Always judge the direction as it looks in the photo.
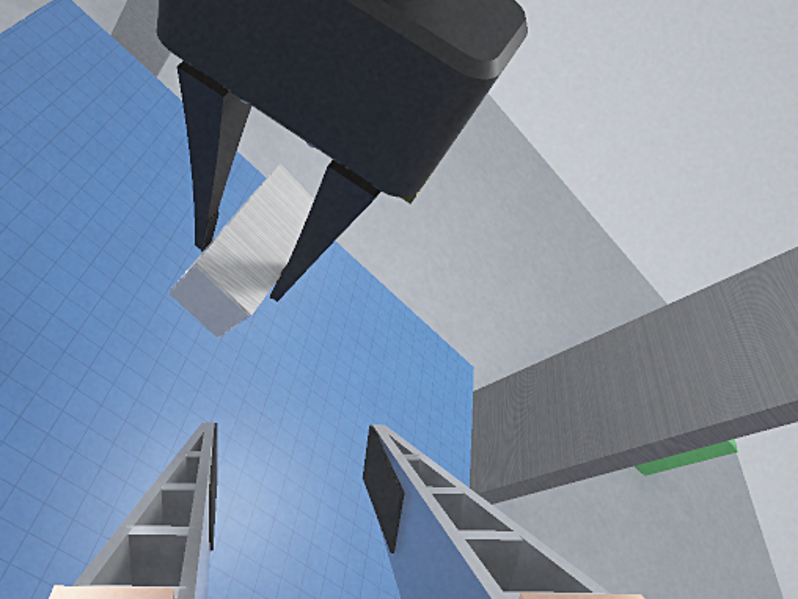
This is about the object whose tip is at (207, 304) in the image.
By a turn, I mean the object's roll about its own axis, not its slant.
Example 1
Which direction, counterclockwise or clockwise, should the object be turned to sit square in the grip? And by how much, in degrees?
Counterclockwise, 18°
